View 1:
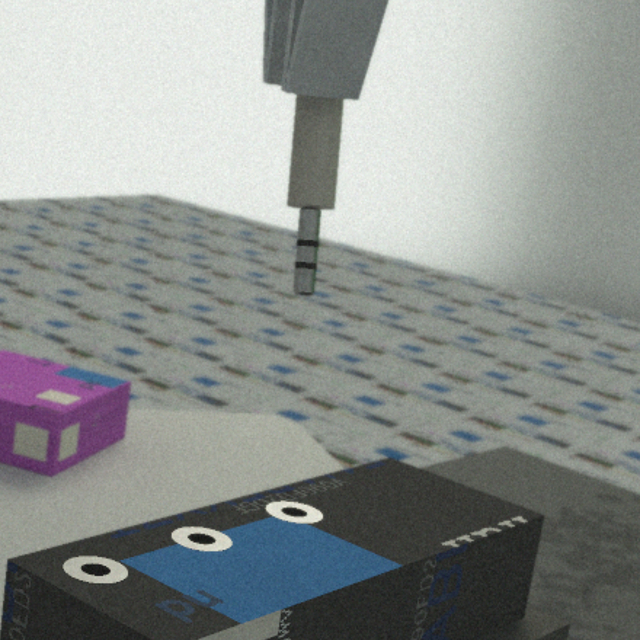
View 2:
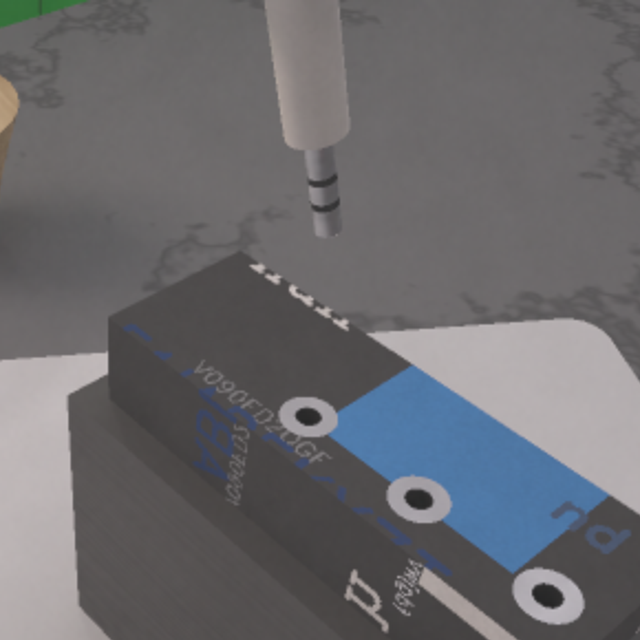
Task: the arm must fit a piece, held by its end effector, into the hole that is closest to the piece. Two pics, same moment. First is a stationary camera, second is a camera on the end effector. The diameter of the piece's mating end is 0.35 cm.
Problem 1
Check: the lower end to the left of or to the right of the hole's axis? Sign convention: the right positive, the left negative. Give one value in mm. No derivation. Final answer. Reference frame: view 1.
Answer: -3.7

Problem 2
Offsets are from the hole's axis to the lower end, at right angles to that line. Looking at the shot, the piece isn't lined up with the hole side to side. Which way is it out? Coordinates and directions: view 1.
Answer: Left

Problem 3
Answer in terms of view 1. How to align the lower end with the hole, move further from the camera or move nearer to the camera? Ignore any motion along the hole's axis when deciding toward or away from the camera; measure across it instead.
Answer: nearer

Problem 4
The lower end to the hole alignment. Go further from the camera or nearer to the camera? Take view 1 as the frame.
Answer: nearer

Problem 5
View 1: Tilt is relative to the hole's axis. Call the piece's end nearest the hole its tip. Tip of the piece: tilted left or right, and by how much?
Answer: Right by 4°

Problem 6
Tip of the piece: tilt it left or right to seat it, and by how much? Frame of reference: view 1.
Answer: Left by 4°

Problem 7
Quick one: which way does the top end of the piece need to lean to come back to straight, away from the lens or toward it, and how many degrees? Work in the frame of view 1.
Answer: Toward the lens, 15°

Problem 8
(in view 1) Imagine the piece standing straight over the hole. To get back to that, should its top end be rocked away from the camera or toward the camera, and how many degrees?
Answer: Toward the camera, 15 degrees.
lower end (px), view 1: x=303, y=295
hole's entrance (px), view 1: x=294, y=512
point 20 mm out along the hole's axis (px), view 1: x=312, y=394
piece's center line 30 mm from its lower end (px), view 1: x=319, y=106
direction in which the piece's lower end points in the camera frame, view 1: [-0.08, 1.00, 0.00]
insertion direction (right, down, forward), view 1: [-0.10, 0.96, 0.26]
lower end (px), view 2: x=328, y=232
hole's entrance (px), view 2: x=308, y=416
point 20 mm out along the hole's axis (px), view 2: x=329, y=314
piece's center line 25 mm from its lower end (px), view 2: x=305, y=38
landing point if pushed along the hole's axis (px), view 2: x=291, y=430
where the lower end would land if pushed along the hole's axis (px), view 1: x=272, y=504

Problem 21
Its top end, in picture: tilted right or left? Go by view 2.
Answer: left

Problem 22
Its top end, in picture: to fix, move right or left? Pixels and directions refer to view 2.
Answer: right
